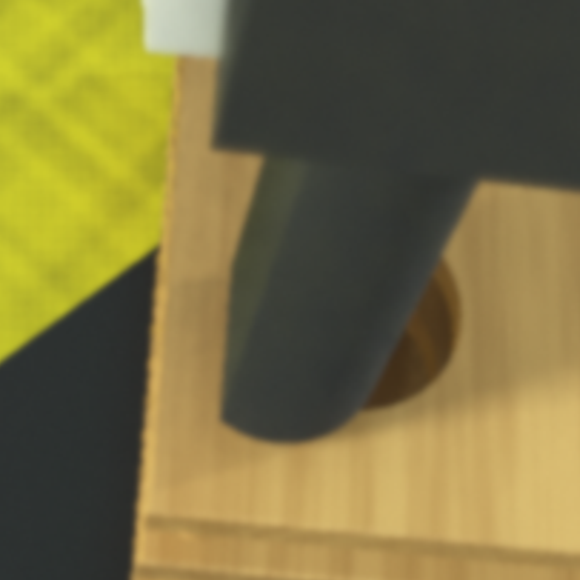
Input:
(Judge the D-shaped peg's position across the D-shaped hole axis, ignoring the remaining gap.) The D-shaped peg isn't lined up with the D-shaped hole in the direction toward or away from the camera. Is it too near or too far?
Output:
Too near
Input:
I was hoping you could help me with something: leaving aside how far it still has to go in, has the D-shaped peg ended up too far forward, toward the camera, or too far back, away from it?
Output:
forward
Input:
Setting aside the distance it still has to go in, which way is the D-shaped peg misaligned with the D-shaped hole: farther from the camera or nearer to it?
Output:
Nearer
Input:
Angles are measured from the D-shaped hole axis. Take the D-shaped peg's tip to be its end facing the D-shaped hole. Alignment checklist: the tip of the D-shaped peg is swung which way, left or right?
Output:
left
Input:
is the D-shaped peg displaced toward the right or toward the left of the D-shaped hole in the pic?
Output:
toward the left
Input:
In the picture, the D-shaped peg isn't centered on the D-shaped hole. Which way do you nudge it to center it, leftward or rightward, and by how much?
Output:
Rightward, 6 mm
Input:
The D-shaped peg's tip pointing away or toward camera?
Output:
away
